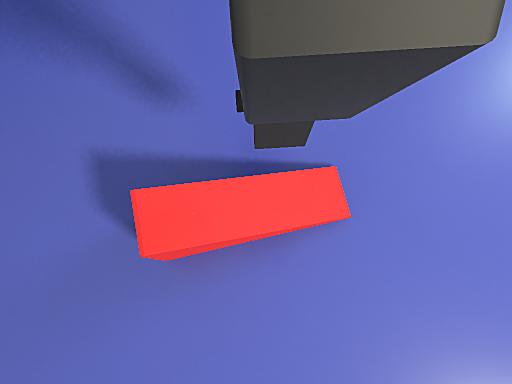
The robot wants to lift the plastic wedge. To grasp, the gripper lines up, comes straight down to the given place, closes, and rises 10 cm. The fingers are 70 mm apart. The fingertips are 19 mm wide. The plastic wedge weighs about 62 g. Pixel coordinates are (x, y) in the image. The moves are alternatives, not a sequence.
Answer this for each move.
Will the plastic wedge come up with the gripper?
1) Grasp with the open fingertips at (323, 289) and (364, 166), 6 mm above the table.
No.
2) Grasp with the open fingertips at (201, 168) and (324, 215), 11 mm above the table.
No.
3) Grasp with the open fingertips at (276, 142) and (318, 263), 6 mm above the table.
Yes.
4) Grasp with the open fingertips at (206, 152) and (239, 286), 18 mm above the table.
Yes.
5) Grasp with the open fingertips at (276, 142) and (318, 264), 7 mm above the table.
Yes.
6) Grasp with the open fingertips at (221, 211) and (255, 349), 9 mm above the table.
No.
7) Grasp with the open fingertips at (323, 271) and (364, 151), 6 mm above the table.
No.
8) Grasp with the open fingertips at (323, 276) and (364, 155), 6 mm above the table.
No.
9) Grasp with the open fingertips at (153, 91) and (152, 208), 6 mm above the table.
No.
